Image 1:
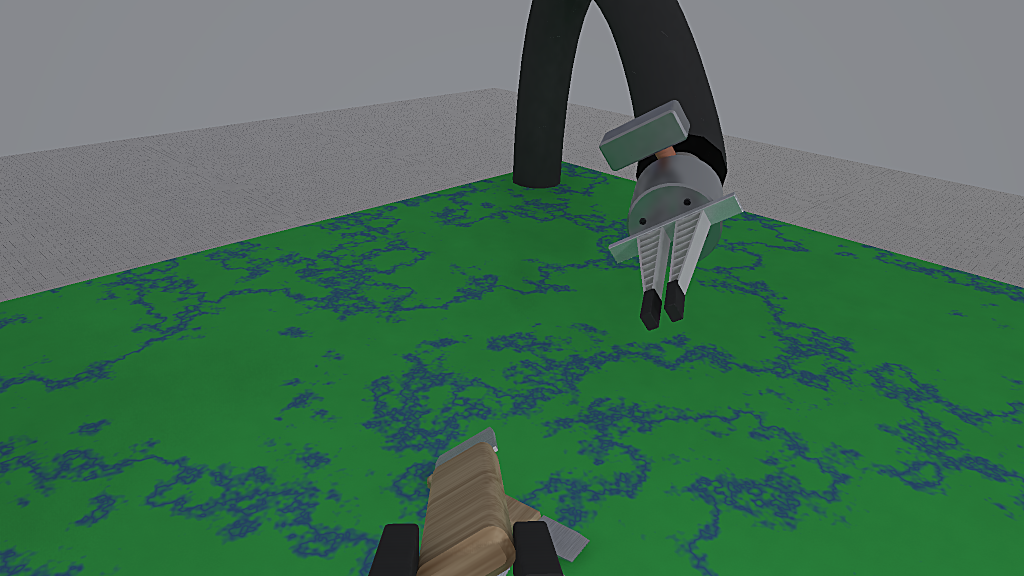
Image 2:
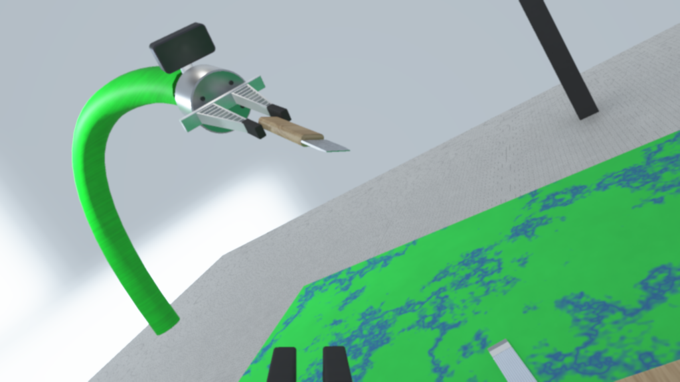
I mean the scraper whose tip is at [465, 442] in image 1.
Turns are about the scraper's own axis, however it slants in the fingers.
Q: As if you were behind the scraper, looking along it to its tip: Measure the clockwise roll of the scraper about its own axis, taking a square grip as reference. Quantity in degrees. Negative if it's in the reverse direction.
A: -30

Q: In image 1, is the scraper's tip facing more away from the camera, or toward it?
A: away

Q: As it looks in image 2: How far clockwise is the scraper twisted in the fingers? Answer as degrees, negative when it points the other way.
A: 30

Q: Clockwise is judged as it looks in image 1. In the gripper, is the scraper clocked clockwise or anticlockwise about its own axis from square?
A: anticlockwise

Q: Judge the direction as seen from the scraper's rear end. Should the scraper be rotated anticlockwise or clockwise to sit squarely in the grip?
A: clockwise
